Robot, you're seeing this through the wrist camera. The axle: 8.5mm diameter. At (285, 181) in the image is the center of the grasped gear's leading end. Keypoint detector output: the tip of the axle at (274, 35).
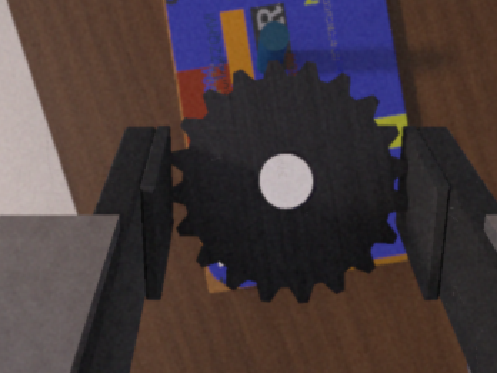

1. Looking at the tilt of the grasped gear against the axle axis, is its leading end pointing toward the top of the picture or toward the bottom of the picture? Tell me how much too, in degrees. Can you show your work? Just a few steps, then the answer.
Leading end at (285, 181)
10 mm back along its center line: (288, 180)
If it were straight, that would be at (288, 180)
The difference has a component of 0.0 px toward the top of the picture
At about 5.88 px/mm, that's 0.0 / 5.88 = 0.0 mm
Its rear end leans asin(0.0 / 10) = 0° that way
So: 0°
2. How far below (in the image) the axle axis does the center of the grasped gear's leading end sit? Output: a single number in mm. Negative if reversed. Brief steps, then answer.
Leading end at (285, 181), axle at (274, 35)
Gap along the axis ≈ 77.1 mm
Pushed straight on, it lands at (270, 184)
Its miss has a component of 148.5 px toward the bottom of the picture
Scale that way ≈ 3.54 px/mm
Offset = 148.5 / 3.54 = 41.9 mm
So: 41.9
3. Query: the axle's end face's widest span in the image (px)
30 px
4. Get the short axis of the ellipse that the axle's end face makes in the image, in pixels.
29 px
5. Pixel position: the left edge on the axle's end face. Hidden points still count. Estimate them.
(259, 35)
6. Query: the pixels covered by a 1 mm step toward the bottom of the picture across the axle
3.5
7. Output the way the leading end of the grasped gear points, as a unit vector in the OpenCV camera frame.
[0.00, 0.07, 1.00]
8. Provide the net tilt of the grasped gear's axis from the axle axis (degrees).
0°
